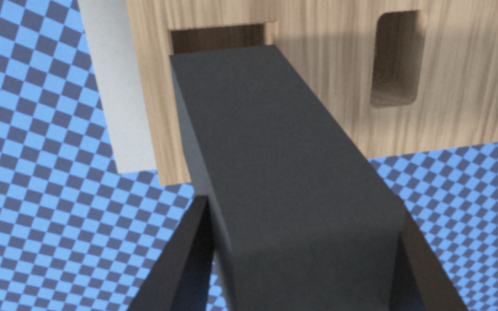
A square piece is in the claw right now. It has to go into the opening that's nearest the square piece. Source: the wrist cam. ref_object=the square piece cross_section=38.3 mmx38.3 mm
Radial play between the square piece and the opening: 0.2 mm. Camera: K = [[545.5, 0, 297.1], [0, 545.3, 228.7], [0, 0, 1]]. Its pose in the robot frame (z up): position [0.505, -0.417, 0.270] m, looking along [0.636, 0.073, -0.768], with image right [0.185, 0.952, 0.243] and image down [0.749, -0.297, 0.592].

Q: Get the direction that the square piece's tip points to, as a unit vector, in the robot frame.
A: [-0.01, -0.05, -1.00]
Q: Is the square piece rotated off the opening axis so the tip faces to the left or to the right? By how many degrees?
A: left, 3°
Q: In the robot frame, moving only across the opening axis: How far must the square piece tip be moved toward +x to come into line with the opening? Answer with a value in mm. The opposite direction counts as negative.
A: -3.6
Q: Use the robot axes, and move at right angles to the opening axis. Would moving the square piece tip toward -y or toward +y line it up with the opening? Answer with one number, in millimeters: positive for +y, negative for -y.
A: +2.9
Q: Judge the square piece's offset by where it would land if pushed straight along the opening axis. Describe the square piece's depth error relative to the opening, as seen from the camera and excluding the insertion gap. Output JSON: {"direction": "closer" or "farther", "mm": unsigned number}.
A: {"direction": "farther", "mm": 3.4}
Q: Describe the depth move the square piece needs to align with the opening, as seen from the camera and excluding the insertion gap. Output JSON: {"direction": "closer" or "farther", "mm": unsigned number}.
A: {"direction": "closer", "mm": 3.4}
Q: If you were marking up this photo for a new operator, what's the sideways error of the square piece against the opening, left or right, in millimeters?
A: Left, 3.1 mm
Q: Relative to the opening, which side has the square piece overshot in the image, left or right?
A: Left
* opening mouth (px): [227, 77]
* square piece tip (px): [227, 99]
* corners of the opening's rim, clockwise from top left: [170, 31], [275, 23], [277, 117], [183, 128]
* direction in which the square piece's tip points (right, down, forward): [-0.29, -0.58, 0.76]
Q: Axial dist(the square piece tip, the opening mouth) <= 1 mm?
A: no
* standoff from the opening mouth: 11.1 mm
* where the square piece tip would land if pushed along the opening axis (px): [223, 88]
